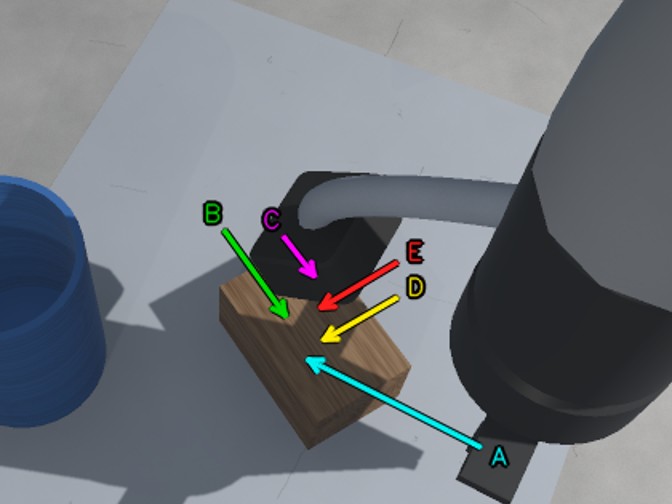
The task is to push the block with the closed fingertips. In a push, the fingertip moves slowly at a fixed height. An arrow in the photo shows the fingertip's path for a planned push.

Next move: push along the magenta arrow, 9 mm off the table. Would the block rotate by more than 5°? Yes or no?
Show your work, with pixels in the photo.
The push goes from (284, 237) to (314, 276).
In the photo, it goes mostly down.
The center of mass is at (310, 341). Projected to the push's height, it's at (308, 349).
The push's line passes right of the center of mass.
Pushing down, right of the center of mass, turns it clockwise.
Answer: Yes
